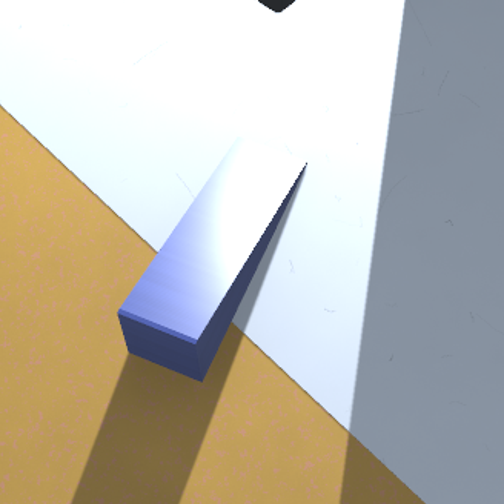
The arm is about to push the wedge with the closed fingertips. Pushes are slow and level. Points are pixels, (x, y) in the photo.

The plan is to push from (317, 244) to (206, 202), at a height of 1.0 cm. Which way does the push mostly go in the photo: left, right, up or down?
left

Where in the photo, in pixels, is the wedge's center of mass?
(203, 271)

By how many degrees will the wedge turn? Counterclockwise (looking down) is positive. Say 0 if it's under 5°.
39
